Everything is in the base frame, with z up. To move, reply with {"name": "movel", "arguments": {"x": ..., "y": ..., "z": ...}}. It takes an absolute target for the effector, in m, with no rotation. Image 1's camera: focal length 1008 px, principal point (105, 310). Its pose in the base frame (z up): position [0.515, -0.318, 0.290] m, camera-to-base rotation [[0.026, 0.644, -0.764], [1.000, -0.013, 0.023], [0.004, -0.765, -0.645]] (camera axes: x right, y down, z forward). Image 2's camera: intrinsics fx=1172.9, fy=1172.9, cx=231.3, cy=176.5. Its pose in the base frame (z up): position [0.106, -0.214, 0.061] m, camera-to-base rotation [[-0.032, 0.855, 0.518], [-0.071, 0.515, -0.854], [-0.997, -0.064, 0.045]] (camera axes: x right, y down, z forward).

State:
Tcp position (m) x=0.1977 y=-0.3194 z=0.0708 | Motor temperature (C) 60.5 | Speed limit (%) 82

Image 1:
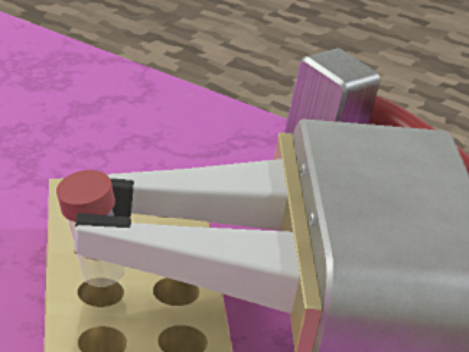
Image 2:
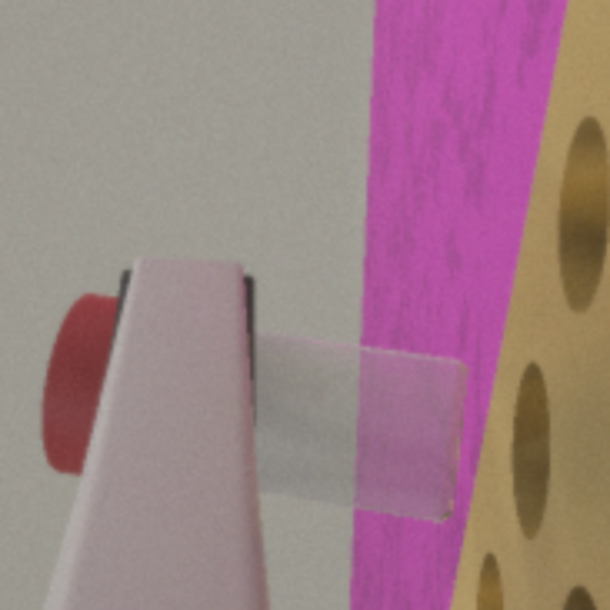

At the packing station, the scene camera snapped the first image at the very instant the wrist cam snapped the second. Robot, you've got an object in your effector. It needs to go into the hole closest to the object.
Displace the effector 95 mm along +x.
{"name": "movel", "arguments": {"x": 0.2927, "y": -0.3194, "z": 0.0708}}
